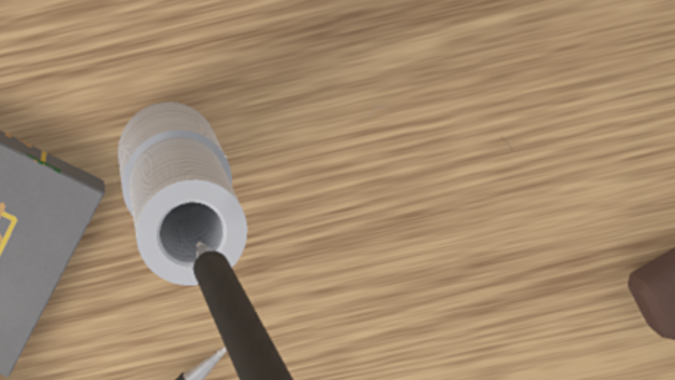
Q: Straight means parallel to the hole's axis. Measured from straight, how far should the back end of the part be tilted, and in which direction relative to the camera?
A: 2°, away from the camera
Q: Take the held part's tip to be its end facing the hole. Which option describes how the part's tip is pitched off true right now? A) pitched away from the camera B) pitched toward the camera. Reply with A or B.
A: A
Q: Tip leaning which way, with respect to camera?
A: Away from the camera.
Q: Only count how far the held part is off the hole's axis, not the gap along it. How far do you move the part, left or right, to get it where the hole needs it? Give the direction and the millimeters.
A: 1 mm left
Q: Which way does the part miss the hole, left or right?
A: right
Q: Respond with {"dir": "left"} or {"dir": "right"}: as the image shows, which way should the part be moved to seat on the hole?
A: {"dir": "left"}
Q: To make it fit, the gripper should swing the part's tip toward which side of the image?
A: Right
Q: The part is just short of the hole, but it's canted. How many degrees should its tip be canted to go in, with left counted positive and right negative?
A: -3°
